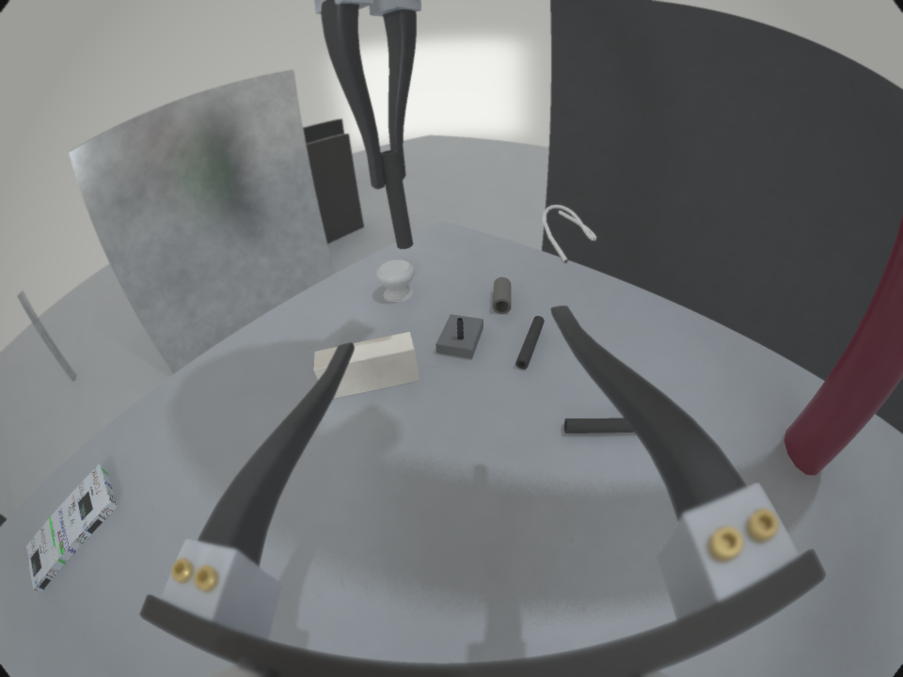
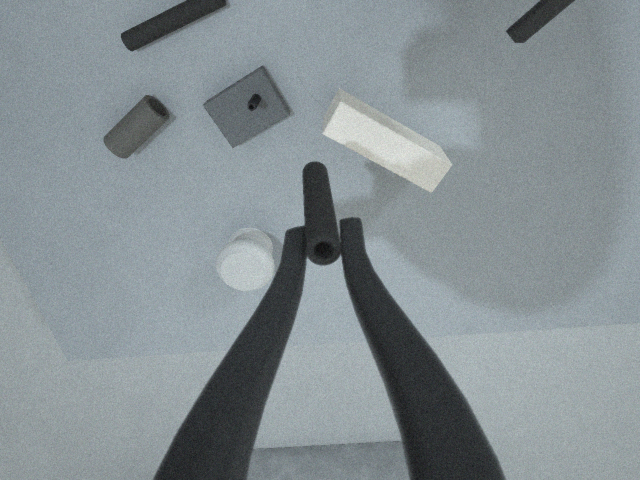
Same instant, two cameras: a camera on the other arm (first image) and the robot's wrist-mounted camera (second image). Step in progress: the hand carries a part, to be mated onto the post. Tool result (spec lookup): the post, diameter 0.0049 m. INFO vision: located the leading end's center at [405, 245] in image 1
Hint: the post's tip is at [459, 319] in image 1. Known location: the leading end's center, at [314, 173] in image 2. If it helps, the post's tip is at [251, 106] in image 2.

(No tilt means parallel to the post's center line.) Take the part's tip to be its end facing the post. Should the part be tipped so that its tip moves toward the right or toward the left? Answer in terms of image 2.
Its tip should move toward the right.
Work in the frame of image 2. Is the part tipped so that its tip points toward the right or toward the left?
Its tip points toward the left.
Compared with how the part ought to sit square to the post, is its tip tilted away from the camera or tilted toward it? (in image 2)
Away from the camera
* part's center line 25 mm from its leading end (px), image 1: [397, 203]
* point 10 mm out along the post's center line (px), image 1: [459, 307]
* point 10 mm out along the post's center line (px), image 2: [248, 112]
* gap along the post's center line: 0.0659 m
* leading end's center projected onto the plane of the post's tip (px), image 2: [318, 121]
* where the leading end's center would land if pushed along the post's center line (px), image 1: [417, 336]
